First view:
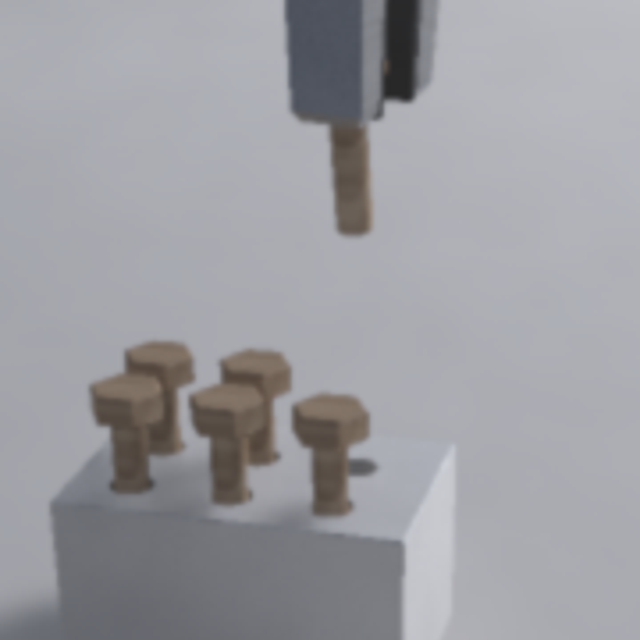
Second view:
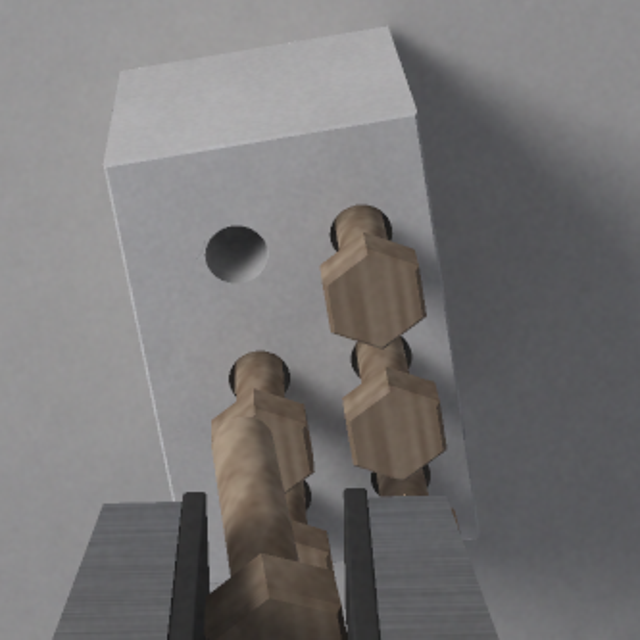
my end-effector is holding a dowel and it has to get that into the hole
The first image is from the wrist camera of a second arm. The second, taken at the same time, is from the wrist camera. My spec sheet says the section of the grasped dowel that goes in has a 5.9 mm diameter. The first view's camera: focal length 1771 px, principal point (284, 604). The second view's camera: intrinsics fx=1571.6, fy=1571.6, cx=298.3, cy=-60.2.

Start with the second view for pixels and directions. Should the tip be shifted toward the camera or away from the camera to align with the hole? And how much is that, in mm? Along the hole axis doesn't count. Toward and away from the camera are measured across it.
0.2 mm away
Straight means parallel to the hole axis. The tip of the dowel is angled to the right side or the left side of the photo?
It is angled to the left side.
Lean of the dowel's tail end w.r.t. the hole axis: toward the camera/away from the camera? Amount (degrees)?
2° away
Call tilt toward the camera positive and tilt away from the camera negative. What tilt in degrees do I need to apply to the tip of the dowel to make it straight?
-2°
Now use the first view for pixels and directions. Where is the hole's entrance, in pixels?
(355, 467)
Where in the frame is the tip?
(355, 230)
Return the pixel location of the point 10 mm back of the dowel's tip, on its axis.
(351, 167)
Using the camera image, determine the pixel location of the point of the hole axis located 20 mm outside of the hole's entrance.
(354, 354)
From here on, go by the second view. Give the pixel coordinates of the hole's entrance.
(236, 254)
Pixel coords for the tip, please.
(242, 441)
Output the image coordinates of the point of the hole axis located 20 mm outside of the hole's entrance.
(238, 337)
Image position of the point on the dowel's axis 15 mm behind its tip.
(260, 542)
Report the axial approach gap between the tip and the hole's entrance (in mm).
40.4
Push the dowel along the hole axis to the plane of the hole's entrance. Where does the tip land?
(237, 253)
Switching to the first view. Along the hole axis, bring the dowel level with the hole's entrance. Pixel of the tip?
(355, 467)
